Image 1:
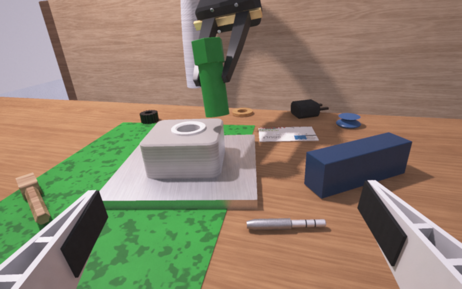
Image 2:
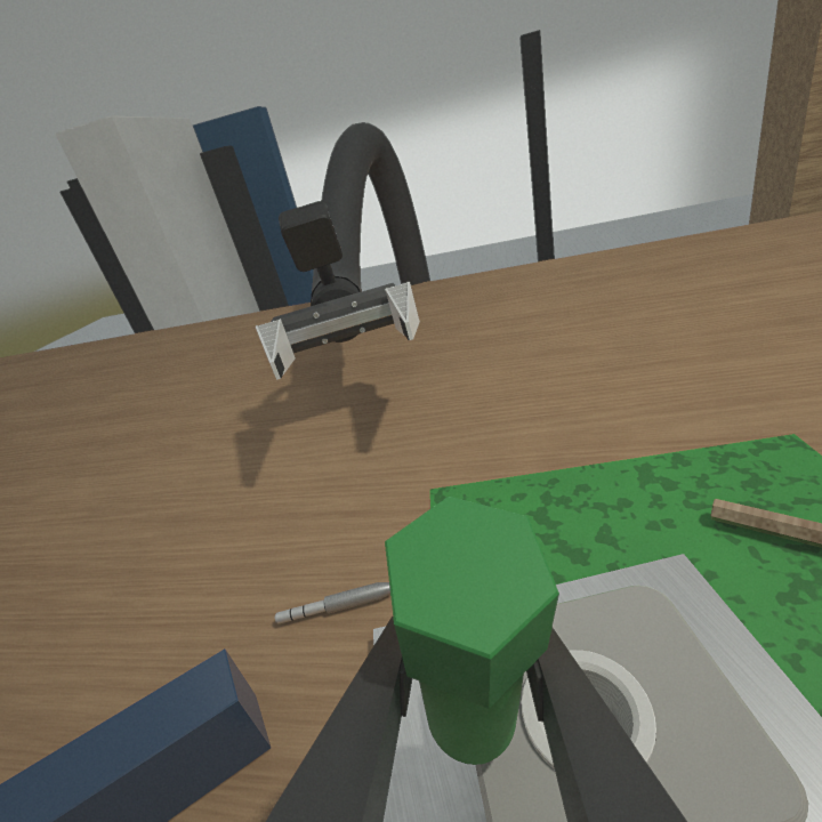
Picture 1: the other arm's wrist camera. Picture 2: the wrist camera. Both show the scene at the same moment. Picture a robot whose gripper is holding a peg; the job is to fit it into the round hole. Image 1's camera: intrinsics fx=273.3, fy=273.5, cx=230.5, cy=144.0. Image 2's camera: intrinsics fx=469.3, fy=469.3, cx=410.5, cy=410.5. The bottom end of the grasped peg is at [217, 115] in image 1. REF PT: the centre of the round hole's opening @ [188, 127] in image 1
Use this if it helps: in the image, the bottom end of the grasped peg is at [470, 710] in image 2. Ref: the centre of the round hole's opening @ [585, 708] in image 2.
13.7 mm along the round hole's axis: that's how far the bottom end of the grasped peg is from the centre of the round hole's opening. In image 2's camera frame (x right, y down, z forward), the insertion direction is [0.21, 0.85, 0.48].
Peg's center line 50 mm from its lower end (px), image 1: [211, 70]
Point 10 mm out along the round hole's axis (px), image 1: [187, 119]
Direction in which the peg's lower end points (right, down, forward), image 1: [0.13, 0.97, 0.22]
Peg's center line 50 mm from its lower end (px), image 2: [468, 637]
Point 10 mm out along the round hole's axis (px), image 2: [584, 690]
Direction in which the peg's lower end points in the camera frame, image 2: [0.09, 0.76, 0.64]
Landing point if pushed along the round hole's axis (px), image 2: [477, 733]
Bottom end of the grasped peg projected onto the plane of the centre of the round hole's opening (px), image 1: [218, 126]
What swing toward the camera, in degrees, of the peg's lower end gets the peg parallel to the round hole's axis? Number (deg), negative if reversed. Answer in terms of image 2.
11
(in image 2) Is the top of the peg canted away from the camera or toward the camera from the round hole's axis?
Toward
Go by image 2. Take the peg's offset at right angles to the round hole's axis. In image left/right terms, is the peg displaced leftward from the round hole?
Yes
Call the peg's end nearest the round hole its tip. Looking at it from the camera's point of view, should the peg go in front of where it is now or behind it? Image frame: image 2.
behind
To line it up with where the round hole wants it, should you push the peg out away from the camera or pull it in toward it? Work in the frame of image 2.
Push out
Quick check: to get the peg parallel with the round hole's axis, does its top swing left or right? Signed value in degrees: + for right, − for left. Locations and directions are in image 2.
-7
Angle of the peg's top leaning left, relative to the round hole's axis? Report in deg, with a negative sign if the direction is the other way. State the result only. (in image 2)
-7
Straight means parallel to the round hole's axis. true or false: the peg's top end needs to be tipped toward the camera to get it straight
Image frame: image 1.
true
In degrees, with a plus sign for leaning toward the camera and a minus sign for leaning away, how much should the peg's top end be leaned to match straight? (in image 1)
+12°
